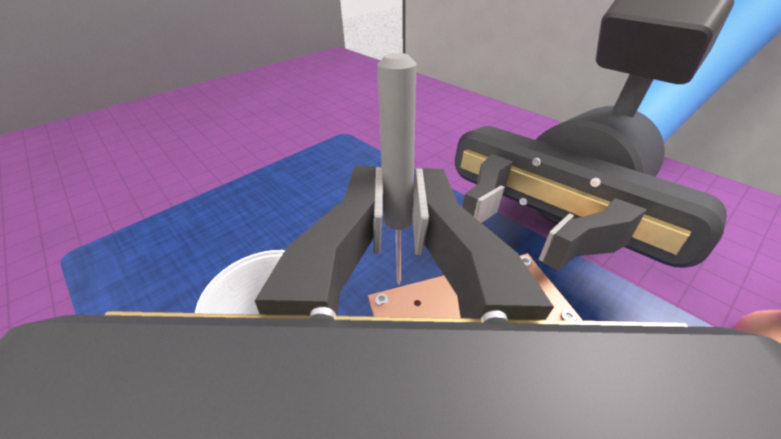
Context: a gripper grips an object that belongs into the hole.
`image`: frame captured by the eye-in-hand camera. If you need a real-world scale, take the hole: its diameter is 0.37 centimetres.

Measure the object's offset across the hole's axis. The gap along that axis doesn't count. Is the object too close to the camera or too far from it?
Too close

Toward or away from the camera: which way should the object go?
Away from the camera

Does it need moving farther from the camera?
Yes.

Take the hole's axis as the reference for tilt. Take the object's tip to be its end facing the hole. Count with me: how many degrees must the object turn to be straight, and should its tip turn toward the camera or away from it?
4 degrees, away from the camera.

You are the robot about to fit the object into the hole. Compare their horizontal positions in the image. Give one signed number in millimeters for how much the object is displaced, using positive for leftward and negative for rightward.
+8.4 mm

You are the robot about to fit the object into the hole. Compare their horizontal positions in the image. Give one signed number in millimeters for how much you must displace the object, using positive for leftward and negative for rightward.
-8.4 mm
